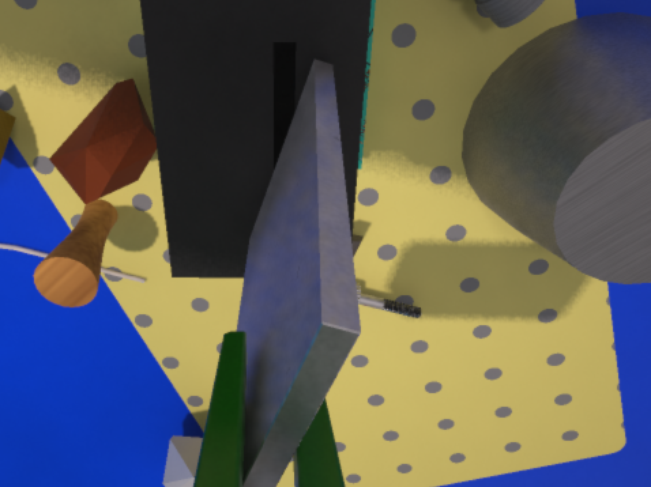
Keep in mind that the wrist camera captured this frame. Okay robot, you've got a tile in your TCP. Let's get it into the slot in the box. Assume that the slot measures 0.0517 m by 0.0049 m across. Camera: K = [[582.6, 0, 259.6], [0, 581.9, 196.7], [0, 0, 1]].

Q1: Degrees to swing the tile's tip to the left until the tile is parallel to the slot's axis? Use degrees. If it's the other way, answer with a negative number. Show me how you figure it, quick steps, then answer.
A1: Tip at [287, 159]
50 mm back along its center line: [278, 298]
If it were straight, that would be at [288, 294]
The difference has a component of 10.4 px to the left
At about 5.97 px/mm, that's 10.4 / 5.97 = 1.7 mm
Its back end leans asin(1.7 / 50) = 2° that way, so its tip points to the right
Answer: 2
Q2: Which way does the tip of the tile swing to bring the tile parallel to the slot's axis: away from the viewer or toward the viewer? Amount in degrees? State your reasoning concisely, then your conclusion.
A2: Tip at [287, 159]
50 mm back along its center line: [278, 298]
If it were straight, that would be at [288, 294]
The difference has a component of 4.2 px away from the viewer
At about 4.61 px/mm, that's 4.2 / 4.61 = 0.9 mm
Its back end leans asin(0.9 / 50) = 1° that way, so its tip points toward the viewer
Answer: 1° away
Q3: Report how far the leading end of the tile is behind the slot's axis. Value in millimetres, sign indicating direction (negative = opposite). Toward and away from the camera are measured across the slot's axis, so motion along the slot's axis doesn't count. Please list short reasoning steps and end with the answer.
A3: Tip at [287, 159], slot at [283, 149]
Gap along the axis ≈ 0.9 mm
Pushed straight in, it lands at [287, 157]
Its miss has a component of 8.3 px away from the viewer
Scale that way ≈ 3.72 px/mm
Offset = 8.3 / 3.72 = 2.2 mm
Answer: 2.2
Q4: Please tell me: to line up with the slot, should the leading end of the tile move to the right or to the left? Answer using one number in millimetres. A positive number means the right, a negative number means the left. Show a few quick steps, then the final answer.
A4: Tip at [287, 159], slot at [283, 149]
Gap along the axis ≈ 0.9 mm
Pushed straight in, it lands at [287, 157]
Its miss has a component of 3.5 px to the right
Scale that way ≈ 4.15 px/mm
Offset = 3.5 / 4.15 = 0.8 mm
Answer: -0.8
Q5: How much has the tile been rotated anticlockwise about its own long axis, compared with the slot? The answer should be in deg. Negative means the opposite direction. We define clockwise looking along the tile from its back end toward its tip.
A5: -17
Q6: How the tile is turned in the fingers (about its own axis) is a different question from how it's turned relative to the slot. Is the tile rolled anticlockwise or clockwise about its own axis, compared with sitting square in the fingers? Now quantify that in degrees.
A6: 17° clockwise
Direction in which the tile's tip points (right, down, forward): [0.07, -0.52, 0.85]
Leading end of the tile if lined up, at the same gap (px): [283, 151]
